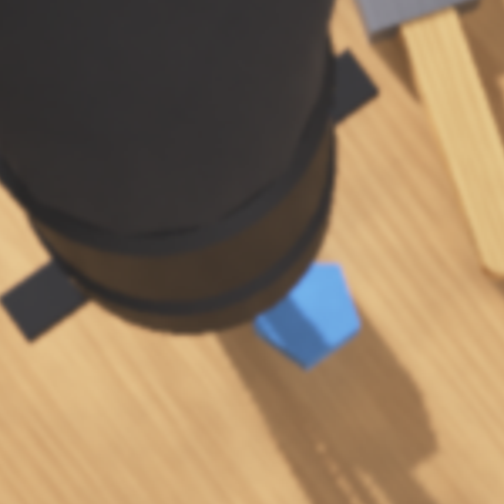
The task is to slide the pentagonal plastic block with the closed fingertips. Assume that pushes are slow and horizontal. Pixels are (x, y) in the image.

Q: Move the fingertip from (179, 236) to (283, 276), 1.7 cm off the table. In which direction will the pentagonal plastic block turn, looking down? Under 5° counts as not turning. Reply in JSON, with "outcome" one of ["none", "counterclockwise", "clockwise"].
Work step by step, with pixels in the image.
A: In the image, it goes mostly right.
The center of mass is at (306, 313).
The push's line passes above the center of mass.
Pushing right, above the center of mass, turns it clockwise.
Answer: {"outcome": "clockwise"}
